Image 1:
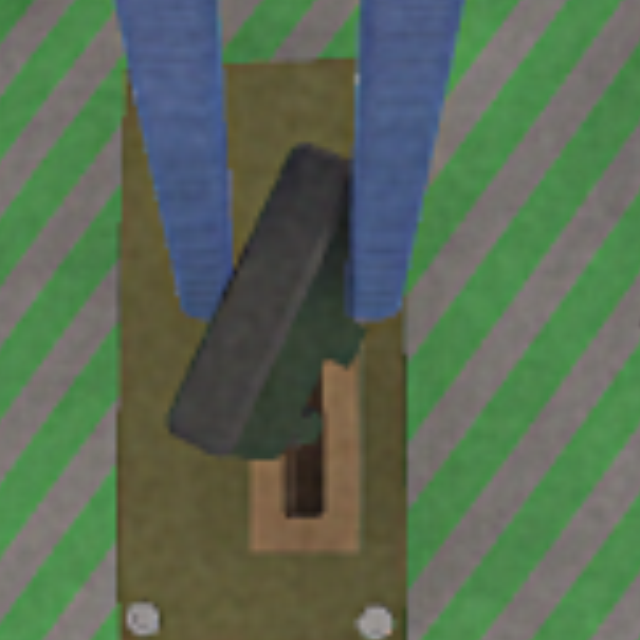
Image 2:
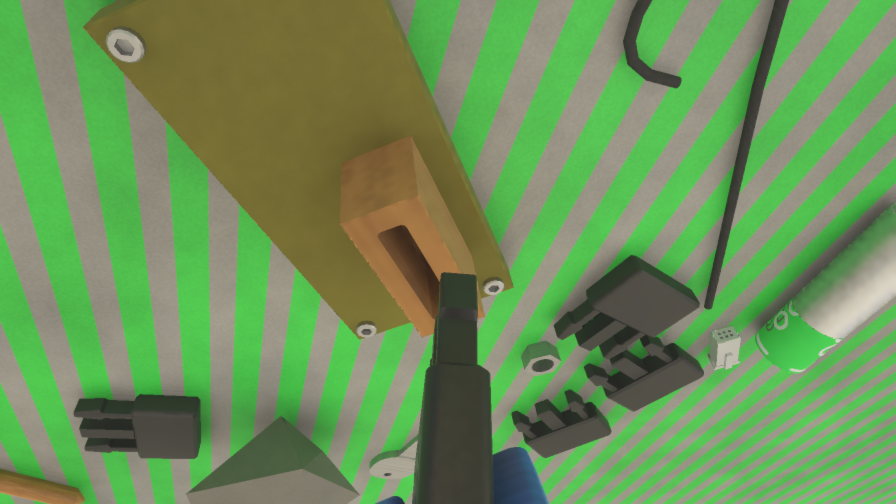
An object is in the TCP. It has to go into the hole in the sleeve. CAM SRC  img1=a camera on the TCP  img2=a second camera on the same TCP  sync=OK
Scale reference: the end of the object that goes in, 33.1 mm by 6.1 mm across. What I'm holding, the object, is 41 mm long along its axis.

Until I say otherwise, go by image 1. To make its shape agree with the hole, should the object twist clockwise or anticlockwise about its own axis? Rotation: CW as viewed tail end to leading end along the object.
Anticlockwise

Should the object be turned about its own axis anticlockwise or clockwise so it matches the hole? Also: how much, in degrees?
Anticlockwise, 26°

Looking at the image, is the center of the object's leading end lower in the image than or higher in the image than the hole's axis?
Higher

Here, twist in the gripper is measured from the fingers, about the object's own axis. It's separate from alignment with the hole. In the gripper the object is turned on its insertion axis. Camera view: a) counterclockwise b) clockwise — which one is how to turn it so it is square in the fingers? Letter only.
a

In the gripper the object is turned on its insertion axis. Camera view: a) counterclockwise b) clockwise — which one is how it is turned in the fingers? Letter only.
b

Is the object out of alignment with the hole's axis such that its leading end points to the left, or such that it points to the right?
Right

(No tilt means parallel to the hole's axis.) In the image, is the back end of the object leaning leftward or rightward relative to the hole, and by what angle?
Leftward, 9°
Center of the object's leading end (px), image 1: [341, 340]
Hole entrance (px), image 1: [303, 416]
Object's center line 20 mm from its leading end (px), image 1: [306, 322]
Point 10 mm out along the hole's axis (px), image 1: [296, 413]
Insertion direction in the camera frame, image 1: [0.13, 0.10, 0.99]
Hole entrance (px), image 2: [420, 276]
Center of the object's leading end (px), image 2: [450, 325]
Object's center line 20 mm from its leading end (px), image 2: [447, 427]
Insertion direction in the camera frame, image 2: [-0.12, -0.69, 0.72]
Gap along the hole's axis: 24 mm
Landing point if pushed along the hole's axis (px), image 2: [437, 237]
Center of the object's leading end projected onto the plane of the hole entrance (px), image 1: [352, 356]

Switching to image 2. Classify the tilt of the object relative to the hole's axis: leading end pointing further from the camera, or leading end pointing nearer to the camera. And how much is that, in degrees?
Nearer, 1°

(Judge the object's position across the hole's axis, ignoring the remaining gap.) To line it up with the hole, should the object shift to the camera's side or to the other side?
the other side

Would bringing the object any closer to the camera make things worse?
Yes
